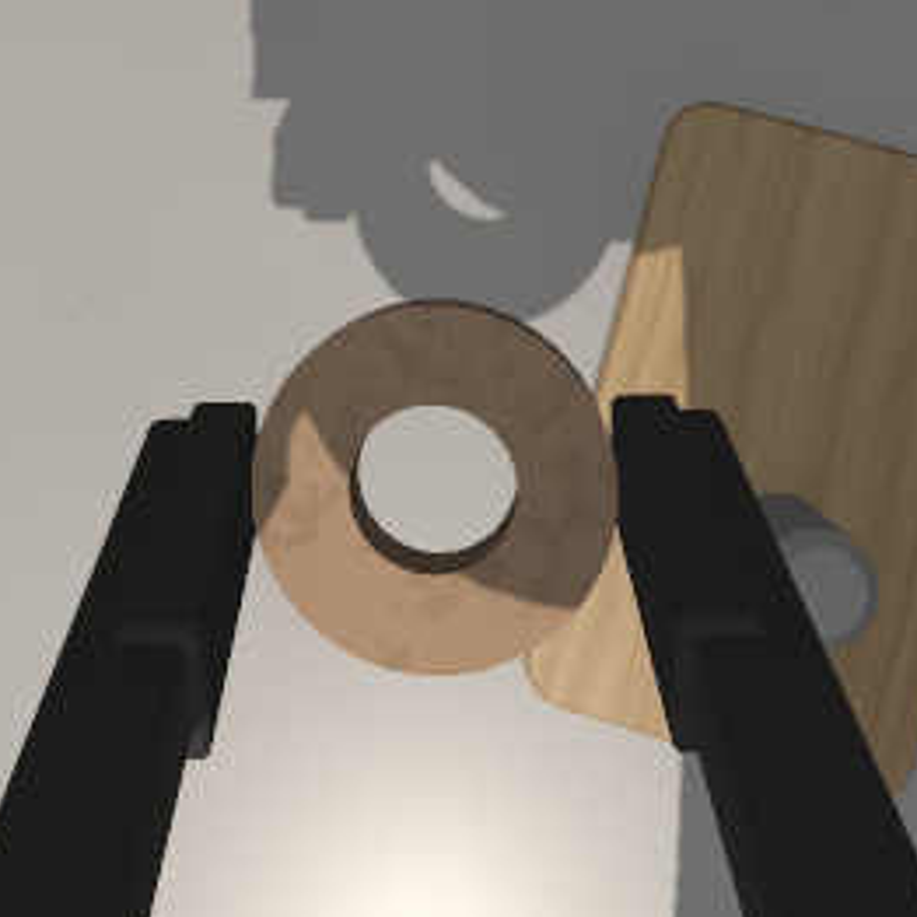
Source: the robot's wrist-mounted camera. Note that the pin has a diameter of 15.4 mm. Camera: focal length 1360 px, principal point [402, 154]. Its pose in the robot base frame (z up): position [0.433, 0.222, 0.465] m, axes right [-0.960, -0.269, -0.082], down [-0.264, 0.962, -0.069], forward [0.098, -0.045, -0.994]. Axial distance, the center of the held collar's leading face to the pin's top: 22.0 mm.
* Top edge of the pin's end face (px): [821, 547]

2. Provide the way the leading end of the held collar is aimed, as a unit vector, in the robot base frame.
[0.01, -0.04, -1.00]

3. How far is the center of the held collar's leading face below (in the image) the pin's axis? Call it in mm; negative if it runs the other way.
-18.1

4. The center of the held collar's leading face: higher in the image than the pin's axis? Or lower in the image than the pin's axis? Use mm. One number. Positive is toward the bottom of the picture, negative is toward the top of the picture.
-18.1
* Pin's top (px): [821, 592]

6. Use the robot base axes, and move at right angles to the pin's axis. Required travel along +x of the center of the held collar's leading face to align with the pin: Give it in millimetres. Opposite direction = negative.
-50.8
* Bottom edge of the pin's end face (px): [822, 638]

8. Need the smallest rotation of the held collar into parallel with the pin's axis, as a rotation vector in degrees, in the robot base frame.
[2, 0, 0]

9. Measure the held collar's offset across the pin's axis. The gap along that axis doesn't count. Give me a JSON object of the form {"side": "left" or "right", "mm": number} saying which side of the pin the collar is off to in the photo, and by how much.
{"side": "left", "mm": 47.7}
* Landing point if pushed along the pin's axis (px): [447, 444]
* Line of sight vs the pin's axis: 18°

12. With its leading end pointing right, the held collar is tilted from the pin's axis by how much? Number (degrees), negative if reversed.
0
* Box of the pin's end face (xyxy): [776, 547, 867, 638]
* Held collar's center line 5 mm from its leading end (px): [435, 481]

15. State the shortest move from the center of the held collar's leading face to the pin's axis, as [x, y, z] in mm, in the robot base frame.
[-50.8, 4.5, 0.0]
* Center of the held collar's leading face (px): [437, 472]
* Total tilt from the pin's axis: 2°
